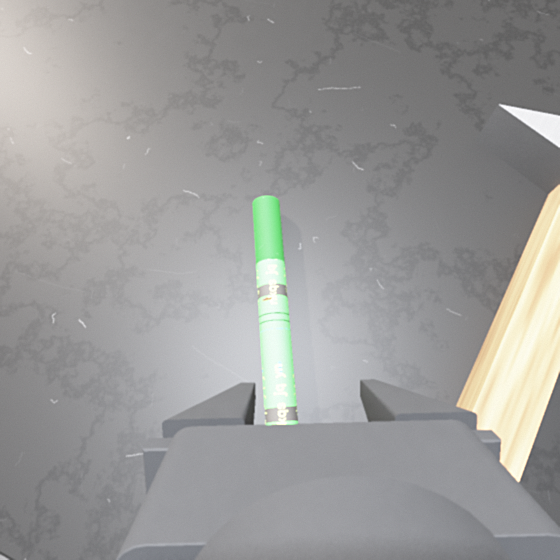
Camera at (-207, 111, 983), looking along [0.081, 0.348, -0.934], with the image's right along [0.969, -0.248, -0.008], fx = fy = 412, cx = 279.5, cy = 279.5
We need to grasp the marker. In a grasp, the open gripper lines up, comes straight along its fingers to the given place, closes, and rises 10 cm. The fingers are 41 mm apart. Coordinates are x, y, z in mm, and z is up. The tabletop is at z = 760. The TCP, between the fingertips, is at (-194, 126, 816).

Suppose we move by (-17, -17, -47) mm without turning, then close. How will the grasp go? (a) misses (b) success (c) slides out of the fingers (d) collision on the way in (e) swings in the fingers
b

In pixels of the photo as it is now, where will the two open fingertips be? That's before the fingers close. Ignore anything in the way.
(234, 444) and (320, 442)
